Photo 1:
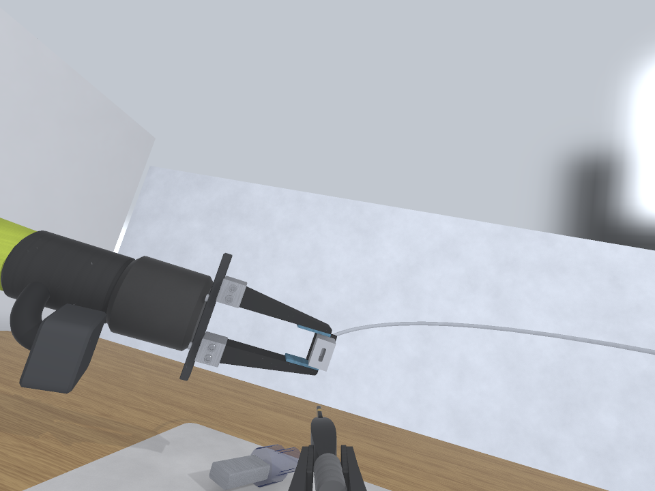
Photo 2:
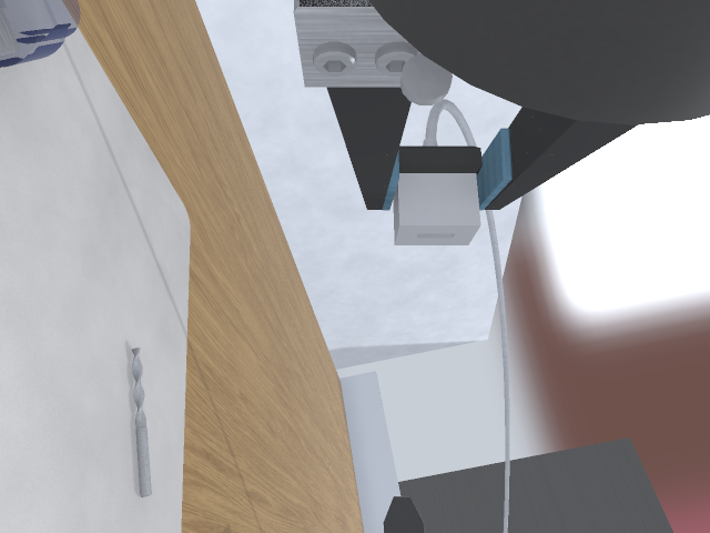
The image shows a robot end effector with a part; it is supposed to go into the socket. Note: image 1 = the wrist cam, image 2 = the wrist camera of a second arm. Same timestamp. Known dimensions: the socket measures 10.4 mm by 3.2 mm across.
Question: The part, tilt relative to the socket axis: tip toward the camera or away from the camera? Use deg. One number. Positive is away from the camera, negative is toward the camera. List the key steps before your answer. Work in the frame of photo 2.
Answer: If it were straight, the part would be seen about 95° from end-on
It's seen about 98° from end-on
Its rear end leans 98 - 95 = 3° away from the camera, so its tip points toward the camera
Answer: -3
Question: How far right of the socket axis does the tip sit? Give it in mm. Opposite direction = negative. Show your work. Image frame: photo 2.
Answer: Tip at (401, 496), socket at (435, 235)
Gap along the axis ≈ 65.9 mm
Pushed straight in, it lands at (393, 235)
Its miss has a component of 42.4 px left
Scale that way ≈ 3.66 px/mm
Offset = 42.4 / 3.66 = 11.6 mm
Answer: -11.6
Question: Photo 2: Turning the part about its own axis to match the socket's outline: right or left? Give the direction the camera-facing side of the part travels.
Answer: right
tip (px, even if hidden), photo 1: (318, 410)
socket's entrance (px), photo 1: (322, 354)
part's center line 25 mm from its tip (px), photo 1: (321, 432)
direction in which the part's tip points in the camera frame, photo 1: [-0.09, 0.04, 0.99]
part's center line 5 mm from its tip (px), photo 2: (403, 520)
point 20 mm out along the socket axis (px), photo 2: (440, 306)
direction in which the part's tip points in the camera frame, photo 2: [-0.05, -0.96, 0.28]
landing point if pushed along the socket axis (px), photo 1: (317, 370)
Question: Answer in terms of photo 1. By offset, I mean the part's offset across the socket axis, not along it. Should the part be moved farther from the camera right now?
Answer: No
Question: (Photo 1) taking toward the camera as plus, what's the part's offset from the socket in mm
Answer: -10.9 mm
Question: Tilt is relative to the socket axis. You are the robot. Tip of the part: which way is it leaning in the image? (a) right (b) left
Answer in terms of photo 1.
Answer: b
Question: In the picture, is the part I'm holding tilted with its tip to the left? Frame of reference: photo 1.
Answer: Yes
